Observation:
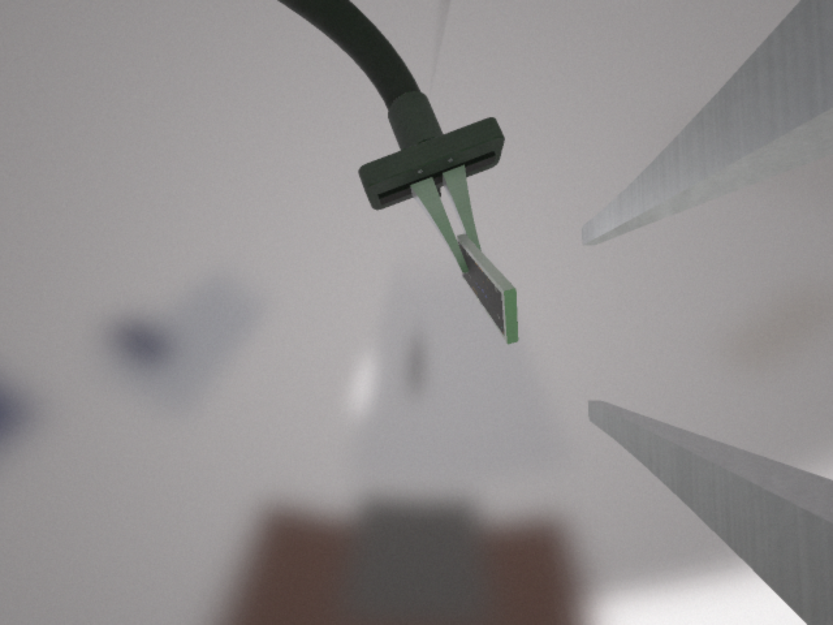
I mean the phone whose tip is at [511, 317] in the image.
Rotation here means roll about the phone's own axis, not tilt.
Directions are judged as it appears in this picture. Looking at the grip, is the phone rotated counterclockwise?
No

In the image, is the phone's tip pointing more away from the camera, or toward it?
Toward
